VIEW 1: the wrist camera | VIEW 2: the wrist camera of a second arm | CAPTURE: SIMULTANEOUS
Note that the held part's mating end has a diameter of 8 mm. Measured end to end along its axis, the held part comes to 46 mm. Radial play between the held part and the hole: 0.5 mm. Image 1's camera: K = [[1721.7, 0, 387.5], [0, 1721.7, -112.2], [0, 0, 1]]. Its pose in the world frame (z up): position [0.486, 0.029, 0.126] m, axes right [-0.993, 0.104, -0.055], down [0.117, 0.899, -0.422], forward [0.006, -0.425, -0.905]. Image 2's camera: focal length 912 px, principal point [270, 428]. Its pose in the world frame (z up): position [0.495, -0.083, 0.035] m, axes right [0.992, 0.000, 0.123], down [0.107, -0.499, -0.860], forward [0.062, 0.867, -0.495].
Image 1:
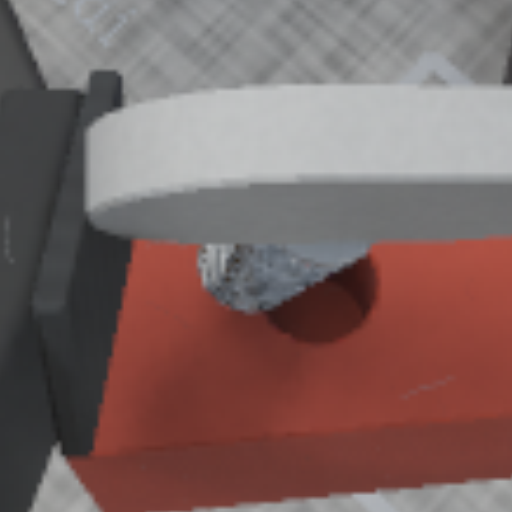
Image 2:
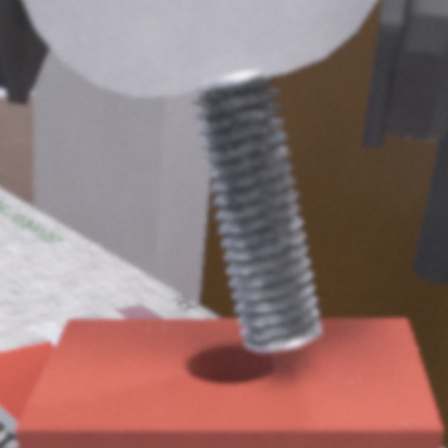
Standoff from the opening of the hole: 3.2 mm
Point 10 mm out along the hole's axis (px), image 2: [228, 267]
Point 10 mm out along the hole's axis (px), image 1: [322, 249]
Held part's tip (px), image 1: [247, 259]
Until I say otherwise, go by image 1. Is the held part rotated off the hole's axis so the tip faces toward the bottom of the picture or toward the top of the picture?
Up
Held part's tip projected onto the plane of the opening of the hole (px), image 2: [282, 368]
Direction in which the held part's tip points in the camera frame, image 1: [-0.27, 0.33, 0.90]
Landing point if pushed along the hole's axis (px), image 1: [248, 269]
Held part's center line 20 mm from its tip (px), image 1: [308, 215]
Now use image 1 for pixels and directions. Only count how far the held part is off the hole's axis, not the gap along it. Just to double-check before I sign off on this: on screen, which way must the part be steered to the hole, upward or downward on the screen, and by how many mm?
Downward, 0.9 mm
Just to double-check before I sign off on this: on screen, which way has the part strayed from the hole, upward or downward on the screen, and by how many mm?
Upward, 0.9 mm
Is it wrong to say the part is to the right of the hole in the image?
Yes
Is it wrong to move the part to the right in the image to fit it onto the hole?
No
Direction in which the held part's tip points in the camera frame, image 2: [0.19, 0.90, 0.39]
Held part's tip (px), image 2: [282, 339]
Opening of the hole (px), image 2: [230, 362]
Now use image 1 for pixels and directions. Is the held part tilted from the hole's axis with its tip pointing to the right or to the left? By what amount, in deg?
Left, 12°
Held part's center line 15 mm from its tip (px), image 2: [252, 185]
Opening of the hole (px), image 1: [318, 282]
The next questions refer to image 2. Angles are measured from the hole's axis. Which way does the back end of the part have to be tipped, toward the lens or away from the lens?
Toward the lens
